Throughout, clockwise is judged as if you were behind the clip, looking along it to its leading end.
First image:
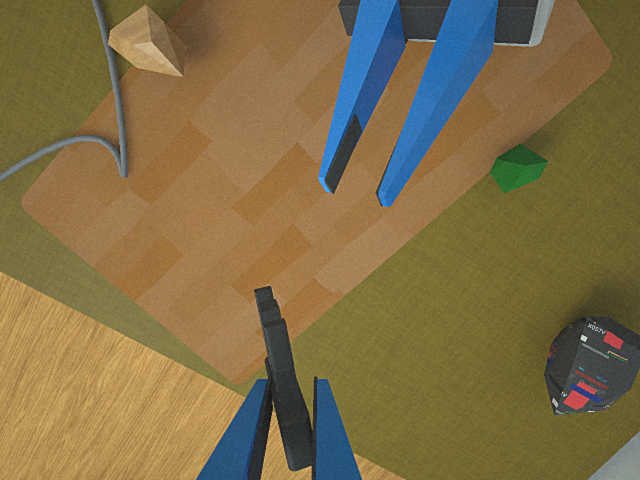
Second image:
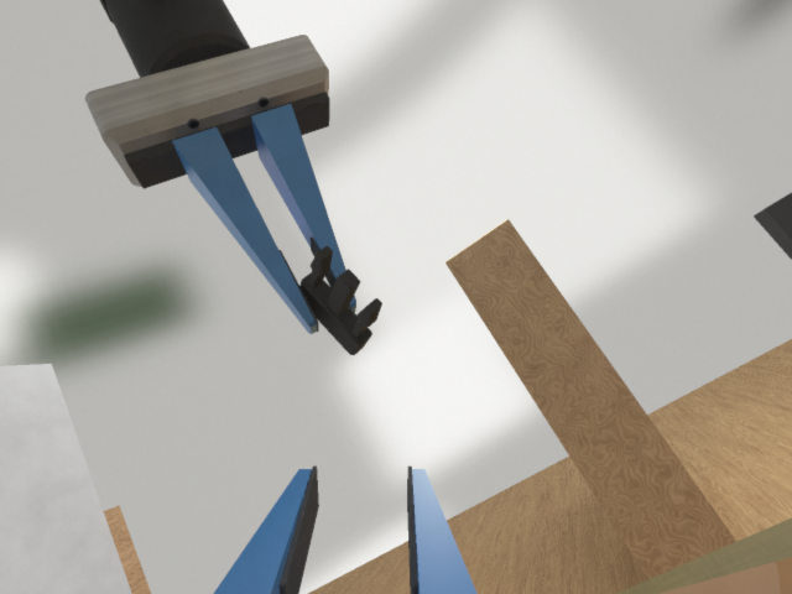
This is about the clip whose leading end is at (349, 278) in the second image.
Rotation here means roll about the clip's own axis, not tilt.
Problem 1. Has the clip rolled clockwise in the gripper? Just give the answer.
yes

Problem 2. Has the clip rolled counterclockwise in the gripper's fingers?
no
